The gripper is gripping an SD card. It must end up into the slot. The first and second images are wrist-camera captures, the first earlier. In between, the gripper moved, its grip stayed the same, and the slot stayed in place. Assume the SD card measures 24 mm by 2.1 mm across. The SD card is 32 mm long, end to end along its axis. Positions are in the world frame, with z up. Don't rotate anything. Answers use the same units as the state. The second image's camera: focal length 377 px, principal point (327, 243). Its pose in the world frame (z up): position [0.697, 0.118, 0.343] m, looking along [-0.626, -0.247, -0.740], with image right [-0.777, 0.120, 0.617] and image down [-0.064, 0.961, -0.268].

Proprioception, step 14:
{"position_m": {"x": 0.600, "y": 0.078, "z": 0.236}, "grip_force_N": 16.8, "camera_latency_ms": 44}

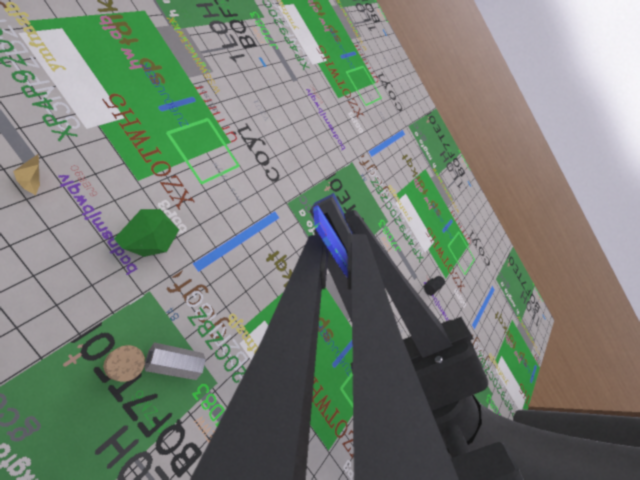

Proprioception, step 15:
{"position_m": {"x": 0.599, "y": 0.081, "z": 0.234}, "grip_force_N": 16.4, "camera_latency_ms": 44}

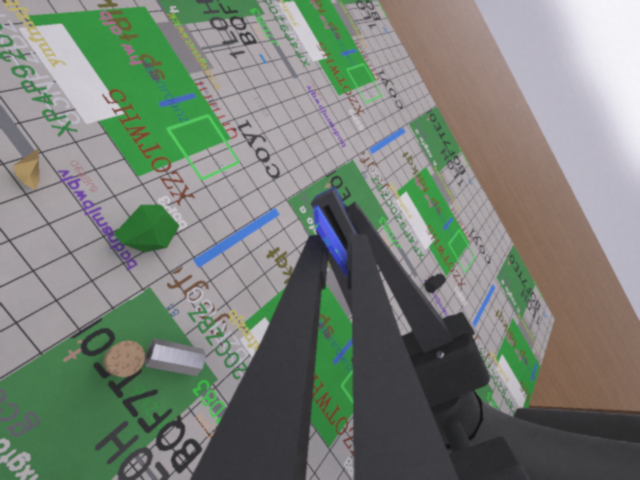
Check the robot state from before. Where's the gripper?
{"x": 0.599, "y": 0.081, "z": 0.234}
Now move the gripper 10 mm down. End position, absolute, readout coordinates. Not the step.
{"x": 0.599, "y": 0.081, "z": 0.224}
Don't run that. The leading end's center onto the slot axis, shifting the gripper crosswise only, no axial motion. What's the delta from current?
{"x": -0.003, "y": 0.005, "z": -0.001}
